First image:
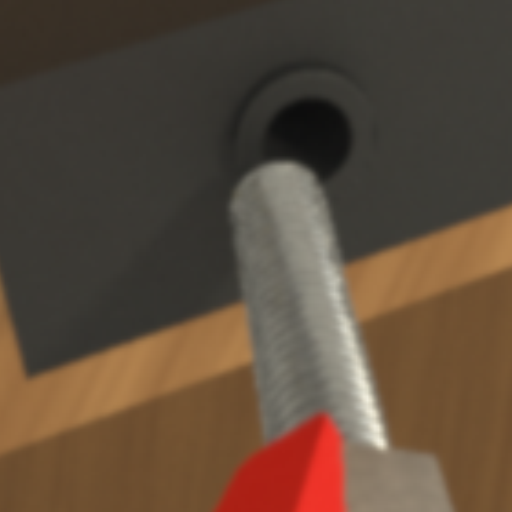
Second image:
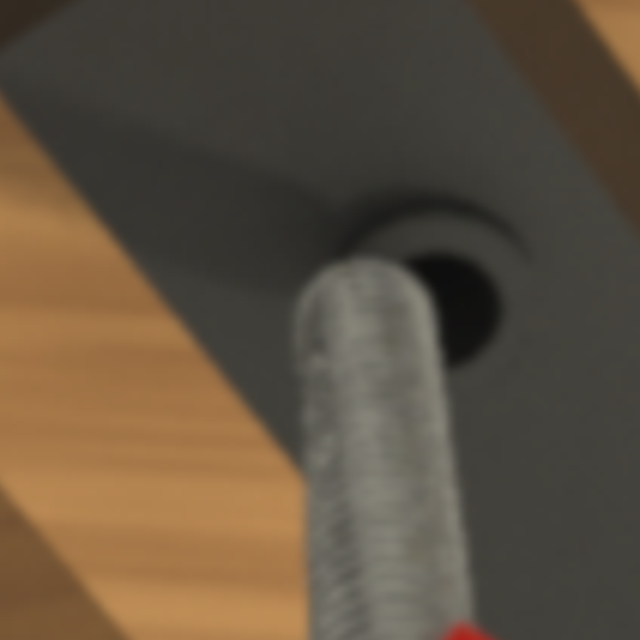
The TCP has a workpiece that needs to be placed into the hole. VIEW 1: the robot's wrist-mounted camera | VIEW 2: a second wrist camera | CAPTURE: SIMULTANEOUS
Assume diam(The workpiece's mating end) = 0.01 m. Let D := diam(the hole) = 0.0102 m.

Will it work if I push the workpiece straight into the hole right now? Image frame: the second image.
No. Swing the workpiece's back end 3° to the right and 2° away from the viewer, pivoting on its leading end. Move the workpiece 5.2 mm to the right and 3.1 mm away from the viewer. Then guide it straight in.

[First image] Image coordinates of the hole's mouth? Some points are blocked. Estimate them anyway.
(307, 142)

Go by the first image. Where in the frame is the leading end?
(276, 204)

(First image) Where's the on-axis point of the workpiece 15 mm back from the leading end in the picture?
(295, 292)

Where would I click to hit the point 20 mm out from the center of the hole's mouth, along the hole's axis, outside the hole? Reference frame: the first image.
(346, 242)

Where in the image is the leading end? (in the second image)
(365, 318)

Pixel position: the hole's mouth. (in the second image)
(435, 311)

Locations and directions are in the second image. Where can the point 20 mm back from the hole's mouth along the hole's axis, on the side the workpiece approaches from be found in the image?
(474, 491)

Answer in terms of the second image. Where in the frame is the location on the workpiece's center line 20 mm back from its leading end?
(379, 496)

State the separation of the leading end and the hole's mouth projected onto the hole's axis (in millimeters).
3.7

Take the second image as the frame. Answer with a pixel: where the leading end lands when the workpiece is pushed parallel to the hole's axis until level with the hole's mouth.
(360, 288)

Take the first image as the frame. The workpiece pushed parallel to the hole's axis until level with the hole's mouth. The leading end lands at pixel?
(271, 186)
